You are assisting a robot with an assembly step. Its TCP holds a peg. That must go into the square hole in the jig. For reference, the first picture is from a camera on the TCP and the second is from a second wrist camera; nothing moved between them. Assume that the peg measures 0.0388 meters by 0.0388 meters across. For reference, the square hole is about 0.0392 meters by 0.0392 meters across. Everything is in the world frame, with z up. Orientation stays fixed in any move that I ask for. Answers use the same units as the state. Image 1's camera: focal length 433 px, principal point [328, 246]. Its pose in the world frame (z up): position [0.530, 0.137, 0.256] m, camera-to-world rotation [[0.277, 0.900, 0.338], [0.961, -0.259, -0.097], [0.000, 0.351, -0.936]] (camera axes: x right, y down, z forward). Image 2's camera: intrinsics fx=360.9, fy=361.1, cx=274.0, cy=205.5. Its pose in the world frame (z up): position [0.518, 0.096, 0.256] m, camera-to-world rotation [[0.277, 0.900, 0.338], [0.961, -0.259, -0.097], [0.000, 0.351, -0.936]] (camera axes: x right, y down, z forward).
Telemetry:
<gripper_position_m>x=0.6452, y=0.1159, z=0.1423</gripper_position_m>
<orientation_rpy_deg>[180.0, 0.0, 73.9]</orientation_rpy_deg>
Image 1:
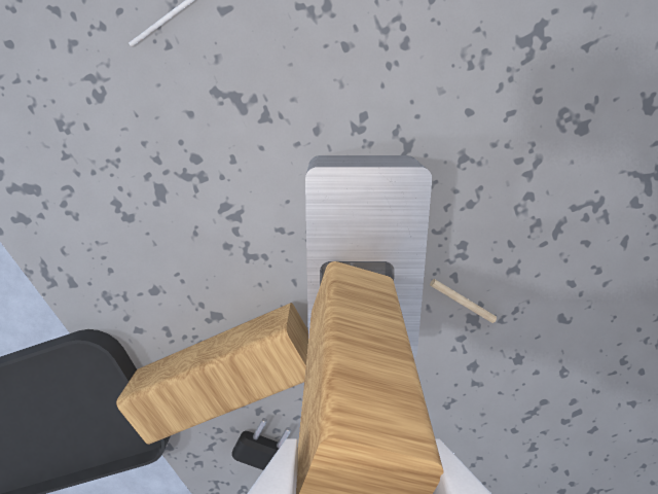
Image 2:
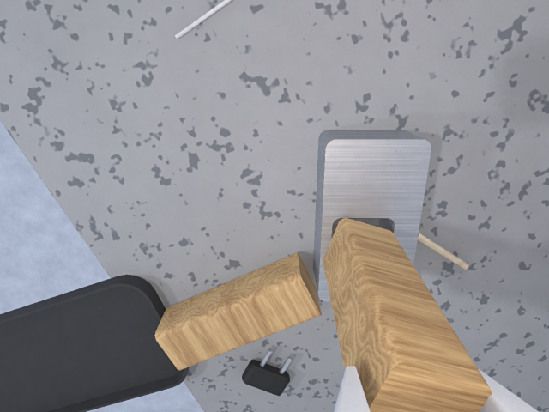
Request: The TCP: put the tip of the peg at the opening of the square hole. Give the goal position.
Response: x=0.6442, y=0.1189, z=0.1412
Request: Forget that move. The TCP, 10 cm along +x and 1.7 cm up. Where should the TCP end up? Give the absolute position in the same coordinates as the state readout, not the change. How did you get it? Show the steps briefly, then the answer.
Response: Now at x=0.6452, y=0.1159, z=0.1423
Move by x=0.1000, y=0.0000, z=0.0170
x: 0.6452 + 0.1000 = 0.7452
y: 0.1159 + 0.0000 = 0.1159
z: 0.1423 + 0.0170 = 0.1593
Answer: x=0.7452, y=0.1159, z=0.1593
